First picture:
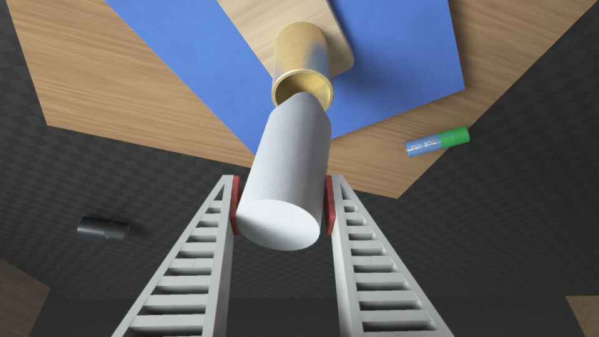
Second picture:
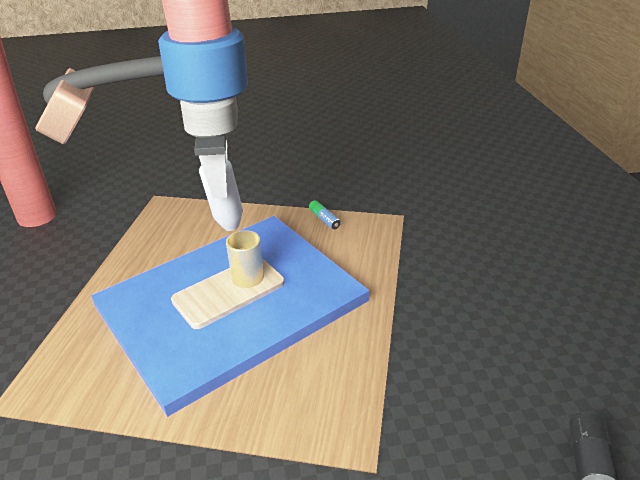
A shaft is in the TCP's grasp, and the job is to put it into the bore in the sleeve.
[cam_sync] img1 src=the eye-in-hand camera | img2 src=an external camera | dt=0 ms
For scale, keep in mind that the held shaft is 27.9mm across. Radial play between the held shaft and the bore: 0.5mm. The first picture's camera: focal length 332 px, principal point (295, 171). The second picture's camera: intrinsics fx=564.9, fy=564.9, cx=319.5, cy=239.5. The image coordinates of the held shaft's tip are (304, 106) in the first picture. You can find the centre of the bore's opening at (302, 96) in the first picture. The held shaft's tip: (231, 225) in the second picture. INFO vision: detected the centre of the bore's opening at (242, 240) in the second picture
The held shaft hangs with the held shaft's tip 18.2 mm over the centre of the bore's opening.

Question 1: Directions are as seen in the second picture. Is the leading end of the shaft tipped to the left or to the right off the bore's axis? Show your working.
Leading end at (231, 225)
30 mm back along its center line: (224, 201)
If it were straight, that would be at (227, 198)
The difference has a component of 3.1 px to the left
At about 1.12 px/mm, that's 3.1 / 1.12 = 2.8 mm
Its tail end leans asin(2.8 / 30) = 5° that way, so its leading end points to the right
Answer: Right

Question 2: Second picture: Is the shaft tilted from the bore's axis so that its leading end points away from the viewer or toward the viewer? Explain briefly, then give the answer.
If it were straight, the shaft would be seen about 55° from end-on
It's seen about 47° from end-on
Its tail end leans 55 - 47 = 8° toward the viewer, so its leading end points away from the viewer
Answer: Away
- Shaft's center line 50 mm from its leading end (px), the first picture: (286, 185)
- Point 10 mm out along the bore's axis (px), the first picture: (302, 109)
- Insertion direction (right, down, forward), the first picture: [0.01, -0.77, 0.63]
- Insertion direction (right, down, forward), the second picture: [0.02, 0.80, 0.60]
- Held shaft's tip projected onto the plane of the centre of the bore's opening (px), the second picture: (233, 240)
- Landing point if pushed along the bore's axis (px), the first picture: (304, 82)

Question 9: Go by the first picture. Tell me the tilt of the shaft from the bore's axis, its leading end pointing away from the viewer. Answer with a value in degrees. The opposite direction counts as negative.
+5

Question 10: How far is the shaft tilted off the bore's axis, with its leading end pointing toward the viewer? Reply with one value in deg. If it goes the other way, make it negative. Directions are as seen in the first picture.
-5
